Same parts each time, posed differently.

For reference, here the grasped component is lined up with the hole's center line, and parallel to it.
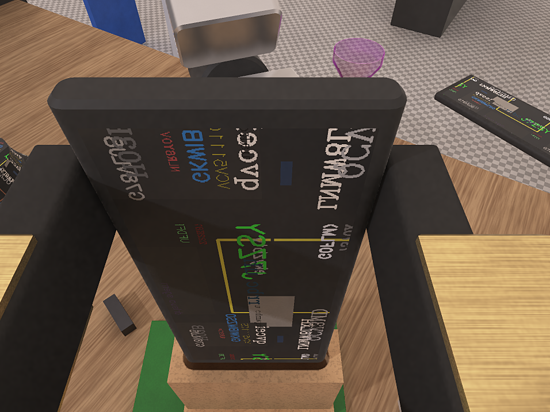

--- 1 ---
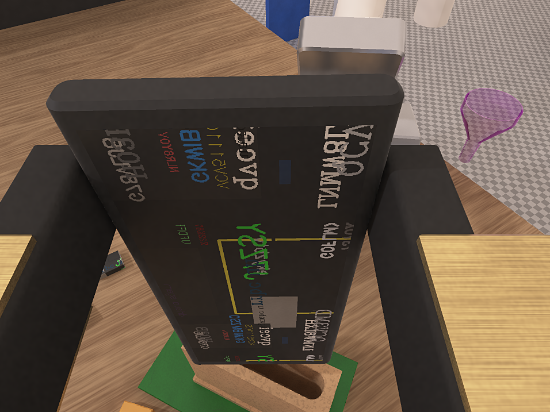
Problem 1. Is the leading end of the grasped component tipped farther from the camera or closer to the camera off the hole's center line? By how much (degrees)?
closer, 0.5°

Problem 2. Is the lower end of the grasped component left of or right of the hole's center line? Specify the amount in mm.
right, 0.7 mm

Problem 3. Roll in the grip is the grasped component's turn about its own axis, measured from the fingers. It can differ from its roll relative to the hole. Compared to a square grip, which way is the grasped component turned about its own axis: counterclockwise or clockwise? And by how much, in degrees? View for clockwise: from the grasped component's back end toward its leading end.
0.0°

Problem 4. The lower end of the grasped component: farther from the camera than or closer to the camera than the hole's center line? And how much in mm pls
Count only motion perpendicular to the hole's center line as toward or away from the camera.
closer, 3.8 mm

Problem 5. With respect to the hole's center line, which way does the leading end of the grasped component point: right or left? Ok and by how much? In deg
right, 1.2°

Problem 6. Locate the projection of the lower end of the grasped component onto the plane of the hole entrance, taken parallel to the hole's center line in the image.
[262, 367]

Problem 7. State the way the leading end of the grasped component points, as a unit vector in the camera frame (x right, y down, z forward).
[0.02, 0.64, 0.77]

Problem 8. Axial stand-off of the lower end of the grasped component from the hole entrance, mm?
17.7 mm
